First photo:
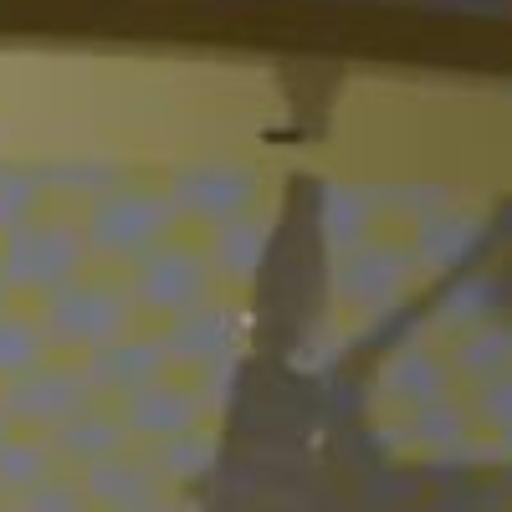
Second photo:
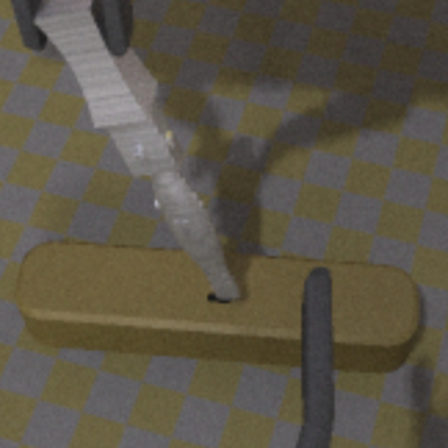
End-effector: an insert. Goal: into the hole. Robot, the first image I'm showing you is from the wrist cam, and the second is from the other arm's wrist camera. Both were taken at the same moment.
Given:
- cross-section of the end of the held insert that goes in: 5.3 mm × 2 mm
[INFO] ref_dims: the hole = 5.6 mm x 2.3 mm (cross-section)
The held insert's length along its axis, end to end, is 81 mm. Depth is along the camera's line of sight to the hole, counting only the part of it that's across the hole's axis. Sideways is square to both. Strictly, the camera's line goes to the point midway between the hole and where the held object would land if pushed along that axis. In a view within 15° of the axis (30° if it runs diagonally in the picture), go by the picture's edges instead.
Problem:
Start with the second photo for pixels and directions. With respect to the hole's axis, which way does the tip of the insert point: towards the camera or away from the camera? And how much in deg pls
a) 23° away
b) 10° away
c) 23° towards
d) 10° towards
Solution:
d

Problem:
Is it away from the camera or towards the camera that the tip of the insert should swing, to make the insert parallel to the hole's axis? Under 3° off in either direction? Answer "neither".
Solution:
Away

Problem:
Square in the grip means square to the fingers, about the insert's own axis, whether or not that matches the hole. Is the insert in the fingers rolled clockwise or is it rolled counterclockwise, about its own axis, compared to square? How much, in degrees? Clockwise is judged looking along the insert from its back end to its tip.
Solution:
Can't tell exactly from this view: somewhere between 27° clockwise and 4° counterclockwise. I'd look again from closer, or from another side.

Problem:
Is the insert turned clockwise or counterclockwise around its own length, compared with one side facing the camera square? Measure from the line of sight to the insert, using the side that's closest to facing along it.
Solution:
Clockwise

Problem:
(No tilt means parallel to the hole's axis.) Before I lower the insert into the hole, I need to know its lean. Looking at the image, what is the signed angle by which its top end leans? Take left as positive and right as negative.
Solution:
16°

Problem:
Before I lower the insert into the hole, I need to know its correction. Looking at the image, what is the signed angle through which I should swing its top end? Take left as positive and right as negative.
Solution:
-16°

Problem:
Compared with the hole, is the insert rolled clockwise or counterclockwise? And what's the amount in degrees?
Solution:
Hard to tell from this view: probably between 27° clockwise and 4° counterclockwise. A closer look or another angle would help.

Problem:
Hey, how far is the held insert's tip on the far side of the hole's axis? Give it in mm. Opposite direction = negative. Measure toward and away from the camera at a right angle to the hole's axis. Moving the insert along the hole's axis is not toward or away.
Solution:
-2.7

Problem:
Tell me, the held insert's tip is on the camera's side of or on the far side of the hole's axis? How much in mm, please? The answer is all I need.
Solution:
2.7 mm to the camera's side
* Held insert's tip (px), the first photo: [306, 180]
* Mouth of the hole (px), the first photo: [282, 136]
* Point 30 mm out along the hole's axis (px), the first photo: [330, 300]
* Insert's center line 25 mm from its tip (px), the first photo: [291, 291]
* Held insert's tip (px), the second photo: [229, 295]
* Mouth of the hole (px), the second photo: [219, 297]
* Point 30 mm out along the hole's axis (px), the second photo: [213, 224]
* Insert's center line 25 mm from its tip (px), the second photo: [189, 221]
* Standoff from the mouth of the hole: 5.8 mm
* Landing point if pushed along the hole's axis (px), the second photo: [230, 308]
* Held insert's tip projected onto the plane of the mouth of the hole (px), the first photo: [297, 151]

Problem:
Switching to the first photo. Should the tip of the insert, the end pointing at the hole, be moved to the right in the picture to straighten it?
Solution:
No

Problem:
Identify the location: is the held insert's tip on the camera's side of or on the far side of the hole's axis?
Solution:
Far side

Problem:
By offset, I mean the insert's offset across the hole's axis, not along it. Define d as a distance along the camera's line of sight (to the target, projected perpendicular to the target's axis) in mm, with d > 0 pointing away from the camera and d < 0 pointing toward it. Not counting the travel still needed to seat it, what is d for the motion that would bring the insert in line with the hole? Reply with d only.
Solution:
-3.3
